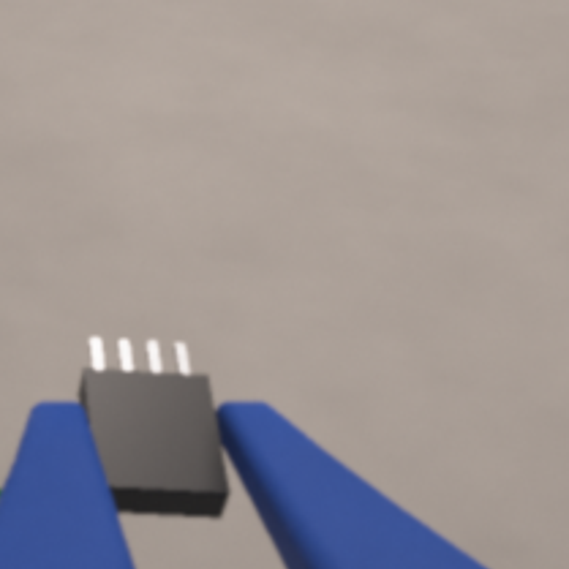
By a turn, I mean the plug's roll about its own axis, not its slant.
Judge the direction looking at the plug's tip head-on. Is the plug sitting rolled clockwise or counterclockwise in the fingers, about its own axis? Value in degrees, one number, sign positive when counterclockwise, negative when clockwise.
5
